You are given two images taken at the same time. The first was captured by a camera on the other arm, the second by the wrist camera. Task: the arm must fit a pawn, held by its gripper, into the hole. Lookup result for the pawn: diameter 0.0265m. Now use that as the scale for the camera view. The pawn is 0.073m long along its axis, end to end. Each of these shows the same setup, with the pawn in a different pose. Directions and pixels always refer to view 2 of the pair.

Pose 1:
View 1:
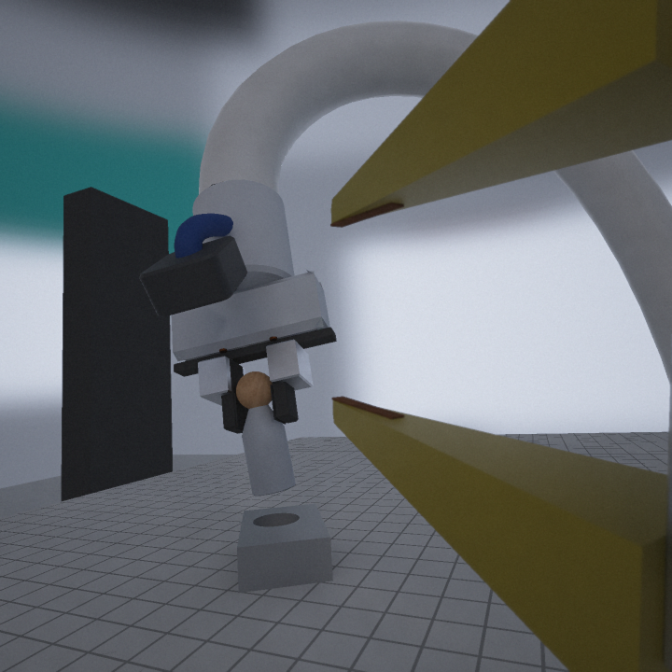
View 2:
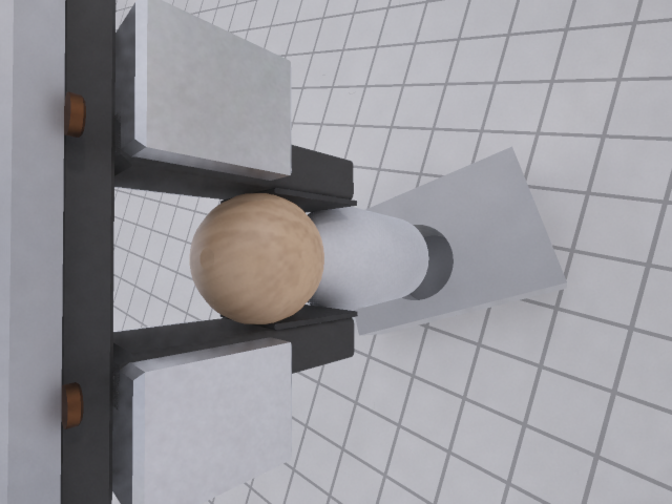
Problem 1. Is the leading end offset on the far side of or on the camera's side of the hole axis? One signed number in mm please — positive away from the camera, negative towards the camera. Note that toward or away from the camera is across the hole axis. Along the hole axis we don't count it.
2.0
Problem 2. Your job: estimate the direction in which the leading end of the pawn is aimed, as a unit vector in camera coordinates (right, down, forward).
[0.51, 0.01, 0.86]

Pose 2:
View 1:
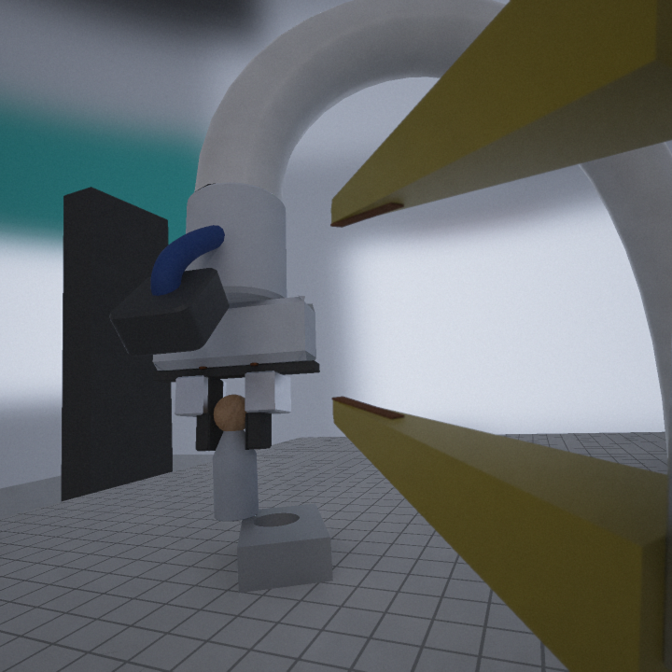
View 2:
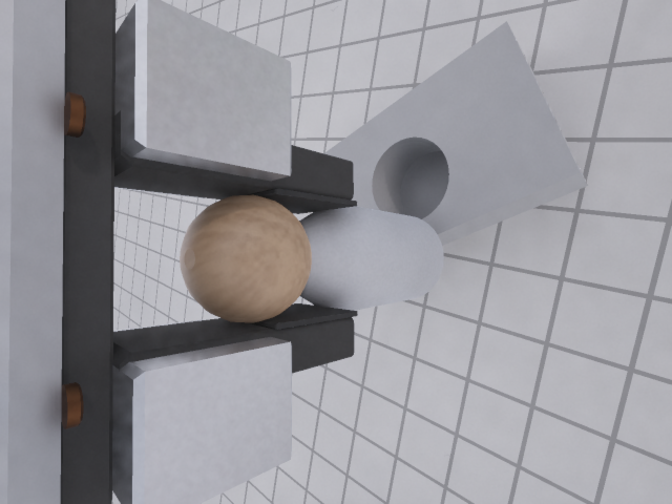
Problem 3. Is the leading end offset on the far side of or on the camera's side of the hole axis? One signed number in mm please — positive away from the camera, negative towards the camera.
-5.4
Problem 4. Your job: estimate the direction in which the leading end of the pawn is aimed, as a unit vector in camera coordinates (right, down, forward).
[0.63, 0.01, 0.78]

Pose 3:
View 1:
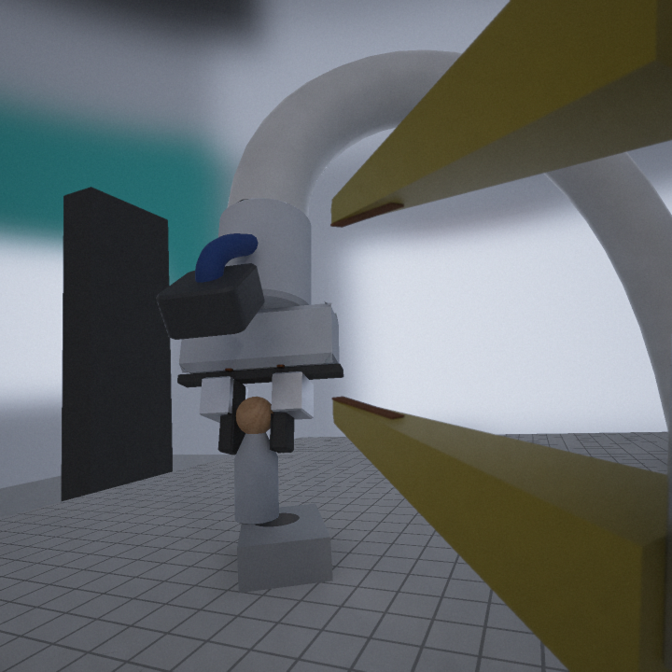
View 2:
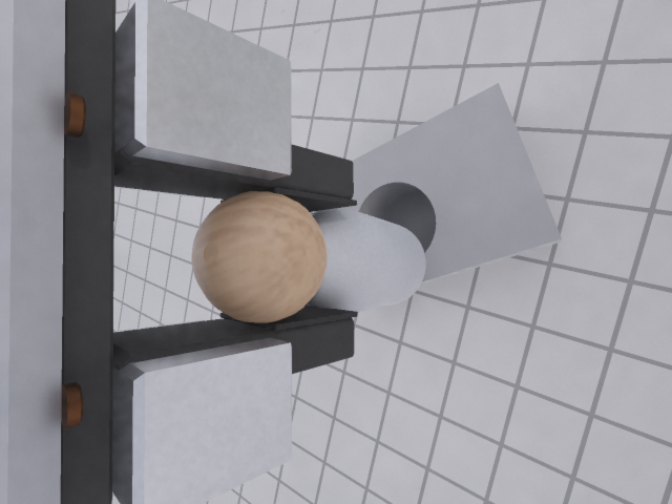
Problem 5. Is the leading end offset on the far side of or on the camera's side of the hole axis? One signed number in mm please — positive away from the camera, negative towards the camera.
1.2
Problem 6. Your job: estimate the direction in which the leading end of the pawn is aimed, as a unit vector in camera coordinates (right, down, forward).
[0.49, 0.05, 0.87]
